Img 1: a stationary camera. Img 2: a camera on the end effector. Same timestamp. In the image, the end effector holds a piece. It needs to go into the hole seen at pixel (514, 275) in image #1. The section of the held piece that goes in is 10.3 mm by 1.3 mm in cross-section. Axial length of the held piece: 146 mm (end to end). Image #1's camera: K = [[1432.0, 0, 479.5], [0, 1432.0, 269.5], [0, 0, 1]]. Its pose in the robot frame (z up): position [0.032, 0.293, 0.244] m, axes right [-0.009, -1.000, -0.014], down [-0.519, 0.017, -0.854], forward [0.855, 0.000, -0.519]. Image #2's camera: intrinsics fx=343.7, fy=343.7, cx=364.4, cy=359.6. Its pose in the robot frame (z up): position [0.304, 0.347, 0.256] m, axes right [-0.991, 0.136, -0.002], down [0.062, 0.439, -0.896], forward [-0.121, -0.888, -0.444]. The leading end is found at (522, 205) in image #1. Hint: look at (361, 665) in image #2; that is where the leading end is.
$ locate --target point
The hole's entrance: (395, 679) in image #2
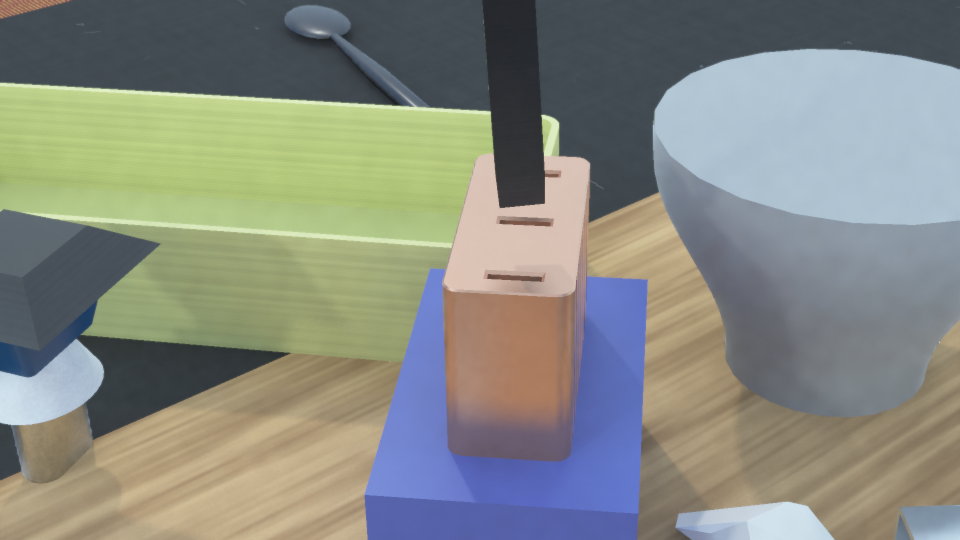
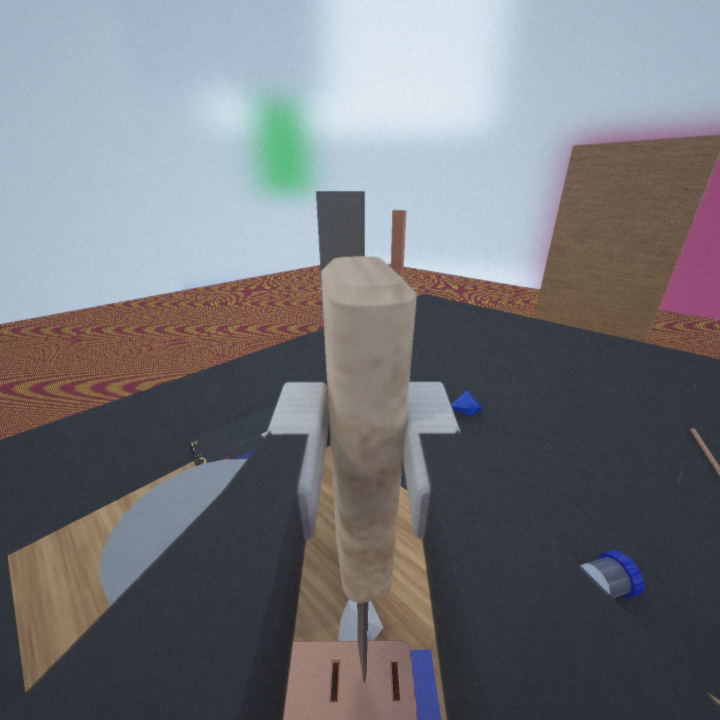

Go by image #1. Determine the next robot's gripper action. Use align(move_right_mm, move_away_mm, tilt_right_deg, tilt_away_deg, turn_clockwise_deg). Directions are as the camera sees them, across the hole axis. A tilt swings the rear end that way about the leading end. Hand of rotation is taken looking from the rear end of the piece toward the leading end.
align(-1.6, -12.7, 3, 0, 11)
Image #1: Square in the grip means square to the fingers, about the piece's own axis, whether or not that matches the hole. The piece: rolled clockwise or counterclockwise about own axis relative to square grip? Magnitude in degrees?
11 degrees counterclockwise
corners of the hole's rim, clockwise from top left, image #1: (487, 271), (542, 274), (541, 280), (486, 277)
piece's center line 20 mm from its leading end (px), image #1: (516, 119)
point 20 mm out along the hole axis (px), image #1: (514, 190)
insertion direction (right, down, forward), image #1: [0.01, 0.85, 0.52]
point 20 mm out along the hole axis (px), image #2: (397, 652)
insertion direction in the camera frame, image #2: [0.00, 0.90, 0.44]
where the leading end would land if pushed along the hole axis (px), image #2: (362, 678)
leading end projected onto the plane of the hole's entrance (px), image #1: (522, 244)
